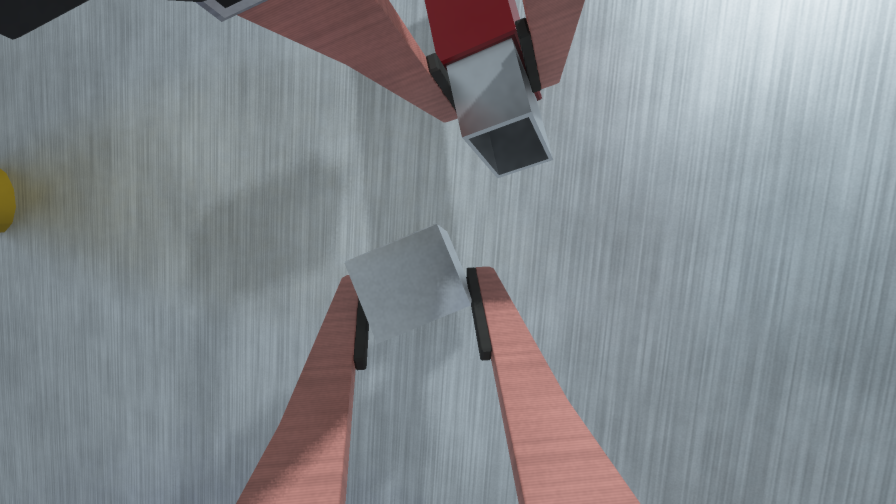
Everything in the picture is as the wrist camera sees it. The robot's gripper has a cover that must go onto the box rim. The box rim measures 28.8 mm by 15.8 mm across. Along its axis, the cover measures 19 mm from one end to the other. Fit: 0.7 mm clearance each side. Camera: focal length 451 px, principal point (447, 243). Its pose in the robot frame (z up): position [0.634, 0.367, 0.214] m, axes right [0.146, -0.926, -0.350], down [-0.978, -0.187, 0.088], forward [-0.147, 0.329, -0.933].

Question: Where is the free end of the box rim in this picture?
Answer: (512, 149)
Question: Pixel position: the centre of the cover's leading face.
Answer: (402, 244)
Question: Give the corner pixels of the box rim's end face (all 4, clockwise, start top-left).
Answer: (461, 137), (531, 111), (553, 159), (497, 178)
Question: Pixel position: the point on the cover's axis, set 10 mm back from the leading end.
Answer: (417, 280)
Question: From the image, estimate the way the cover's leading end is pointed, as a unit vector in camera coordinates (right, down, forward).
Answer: [-0.39, -0.92, 0.04]
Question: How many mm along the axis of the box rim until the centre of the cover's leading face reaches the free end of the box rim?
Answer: 15.2 mm
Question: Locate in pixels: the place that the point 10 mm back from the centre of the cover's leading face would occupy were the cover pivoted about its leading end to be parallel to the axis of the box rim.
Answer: (409, 281)
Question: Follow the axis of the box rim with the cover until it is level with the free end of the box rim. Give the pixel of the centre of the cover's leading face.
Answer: (393, 189)
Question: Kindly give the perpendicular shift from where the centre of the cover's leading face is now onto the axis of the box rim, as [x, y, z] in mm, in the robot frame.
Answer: [14.3, -29.4, -2.0]
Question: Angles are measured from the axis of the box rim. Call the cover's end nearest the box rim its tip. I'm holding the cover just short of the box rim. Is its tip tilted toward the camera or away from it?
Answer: Toward the camera.
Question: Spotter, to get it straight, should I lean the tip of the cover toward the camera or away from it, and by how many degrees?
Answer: Away from the camera, 13.2°
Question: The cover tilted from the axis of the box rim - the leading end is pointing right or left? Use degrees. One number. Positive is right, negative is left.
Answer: -11.1
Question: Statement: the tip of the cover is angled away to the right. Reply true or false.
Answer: false
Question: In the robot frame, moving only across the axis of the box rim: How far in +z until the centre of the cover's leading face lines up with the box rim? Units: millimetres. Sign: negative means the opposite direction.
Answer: -2.0
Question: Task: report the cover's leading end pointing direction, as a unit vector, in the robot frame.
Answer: [0.84, 0.54, 0.01]
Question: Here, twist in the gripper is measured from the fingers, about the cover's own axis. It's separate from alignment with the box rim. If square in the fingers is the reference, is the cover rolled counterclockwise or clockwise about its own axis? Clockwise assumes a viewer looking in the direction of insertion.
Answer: Counterclockwise
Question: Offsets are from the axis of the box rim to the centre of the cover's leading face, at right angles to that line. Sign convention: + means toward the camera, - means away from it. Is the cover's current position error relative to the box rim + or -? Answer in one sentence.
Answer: The error is -.
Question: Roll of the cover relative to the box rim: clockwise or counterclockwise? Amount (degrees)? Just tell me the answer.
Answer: 14.6° clockwise
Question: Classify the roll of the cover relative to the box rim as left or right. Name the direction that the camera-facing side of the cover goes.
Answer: Right
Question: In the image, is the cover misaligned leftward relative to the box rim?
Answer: Yes
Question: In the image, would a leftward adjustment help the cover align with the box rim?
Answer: No
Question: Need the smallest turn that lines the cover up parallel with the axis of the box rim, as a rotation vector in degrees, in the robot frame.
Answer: [-9, 14, -6]
